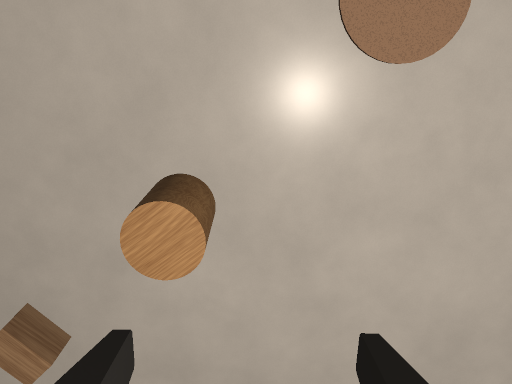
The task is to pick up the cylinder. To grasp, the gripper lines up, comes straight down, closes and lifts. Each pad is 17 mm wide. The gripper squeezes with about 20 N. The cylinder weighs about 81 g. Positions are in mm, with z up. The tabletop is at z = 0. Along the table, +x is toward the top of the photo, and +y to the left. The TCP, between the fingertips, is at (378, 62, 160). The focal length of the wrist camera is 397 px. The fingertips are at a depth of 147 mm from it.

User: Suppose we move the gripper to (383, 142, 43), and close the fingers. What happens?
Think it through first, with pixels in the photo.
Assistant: Open fingertips: (60, 222) and (189, 224)
Their height above the table: 43 mm
Way in: a finger hits the cylinder at (183, 228).
Answer: A finger hits the cylinder on the way in.

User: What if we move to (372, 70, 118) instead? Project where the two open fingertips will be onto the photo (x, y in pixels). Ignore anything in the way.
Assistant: (142, 299) and (316, 302)

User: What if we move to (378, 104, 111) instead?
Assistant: (74, 282) and (245, 284)
